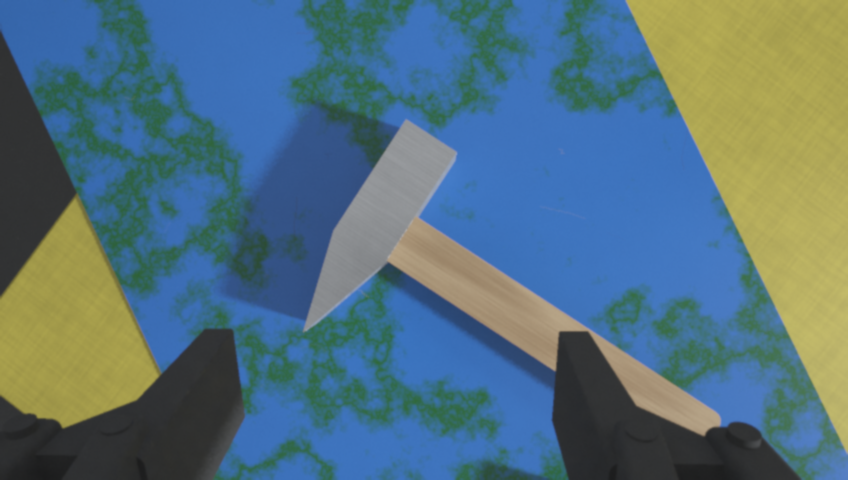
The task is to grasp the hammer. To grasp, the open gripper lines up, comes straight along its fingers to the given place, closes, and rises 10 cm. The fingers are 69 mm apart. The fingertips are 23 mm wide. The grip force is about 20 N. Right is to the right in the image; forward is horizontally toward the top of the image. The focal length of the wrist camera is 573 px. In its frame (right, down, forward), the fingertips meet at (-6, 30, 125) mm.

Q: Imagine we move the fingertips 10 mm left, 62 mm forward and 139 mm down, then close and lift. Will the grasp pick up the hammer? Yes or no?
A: Yes

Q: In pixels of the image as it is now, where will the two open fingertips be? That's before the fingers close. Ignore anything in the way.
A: (323, 172) and (472, 171)

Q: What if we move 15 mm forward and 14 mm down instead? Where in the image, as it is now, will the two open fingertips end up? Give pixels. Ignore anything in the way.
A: (260, 300) and (543, 302)

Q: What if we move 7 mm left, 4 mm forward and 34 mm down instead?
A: (259, 331) and (506, 333)
